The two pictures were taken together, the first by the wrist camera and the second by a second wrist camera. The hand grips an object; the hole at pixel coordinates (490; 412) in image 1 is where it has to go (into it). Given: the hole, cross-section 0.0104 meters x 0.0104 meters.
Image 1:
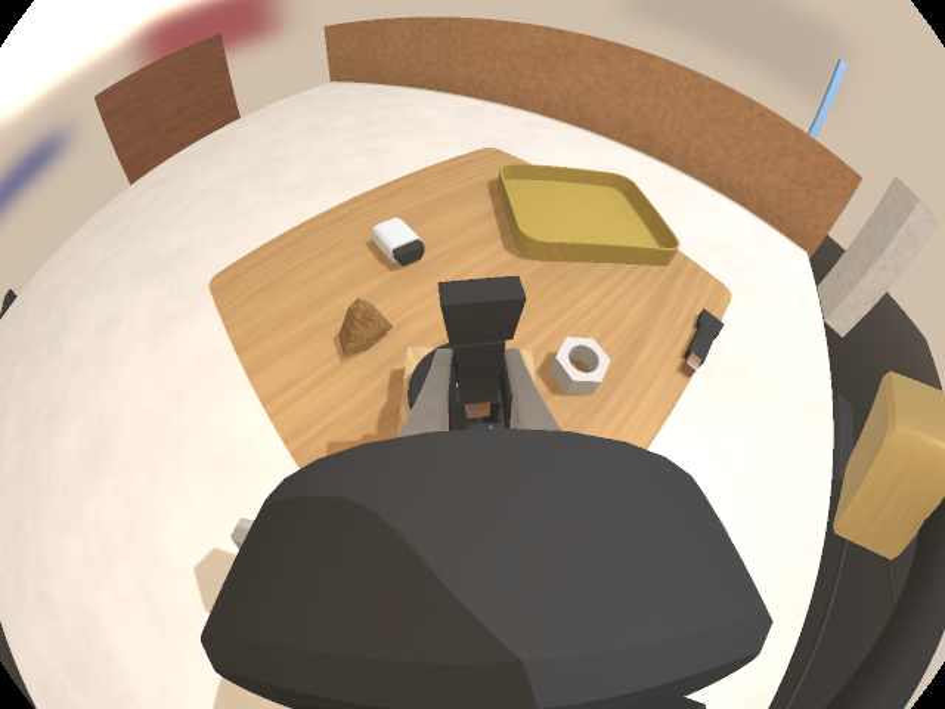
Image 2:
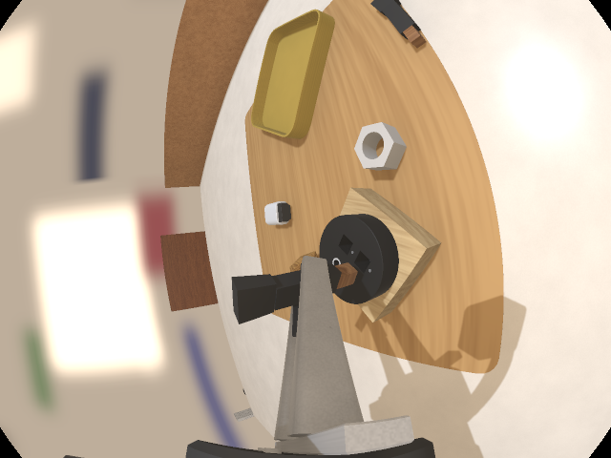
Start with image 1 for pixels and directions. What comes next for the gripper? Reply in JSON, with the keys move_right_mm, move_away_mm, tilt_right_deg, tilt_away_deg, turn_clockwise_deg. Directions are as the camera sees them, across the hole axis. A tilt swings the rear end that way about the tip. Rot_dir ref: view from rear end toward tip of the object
{"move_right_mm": 6.5, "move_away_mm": 2.1, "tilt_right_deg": 3, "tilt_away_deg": -2, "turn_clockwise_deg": 8}
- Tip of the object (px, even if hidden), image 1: [476, 407]
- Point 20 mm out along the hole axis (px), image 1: [494, 393]
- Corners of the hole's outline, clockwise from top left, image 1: [479, 402], [500, 402], [501, 423], [479, 422]
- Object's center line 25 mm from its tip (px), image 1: [477, 378]
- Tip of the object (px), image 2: [351, 273]
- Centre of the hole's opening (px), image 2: [362, 262]
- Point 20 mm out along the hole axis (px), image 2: [338, 268]
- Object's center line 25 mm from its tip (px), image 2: [317, 282]
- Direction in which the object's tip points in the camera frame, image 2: [0.86, -0.10, 0.51]
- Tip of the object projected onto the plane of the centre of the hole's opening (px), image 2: [358, 270]
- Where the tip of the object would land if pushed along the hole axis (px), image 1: [475, 414]
